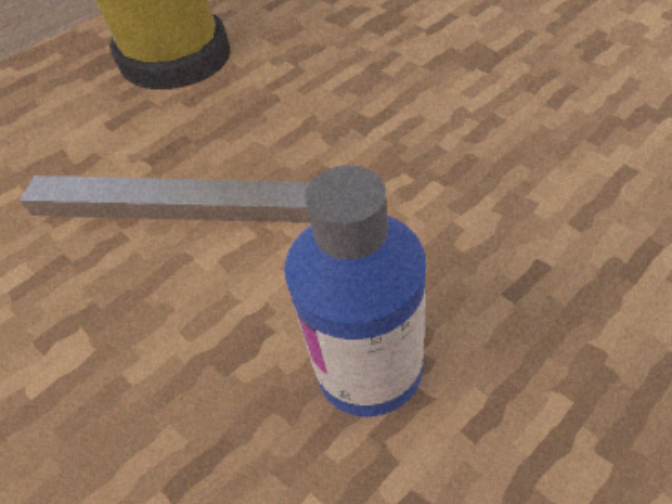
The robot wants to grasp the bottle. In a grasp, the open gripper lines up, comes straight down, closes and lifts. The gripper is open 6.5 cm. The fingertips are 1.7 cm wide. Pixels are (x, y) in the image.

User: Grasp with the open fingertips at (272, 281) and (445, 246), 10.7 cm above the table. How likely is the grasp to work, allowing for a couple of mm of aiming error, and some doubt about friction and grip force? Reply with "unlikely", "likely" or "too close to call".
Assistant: too close to call
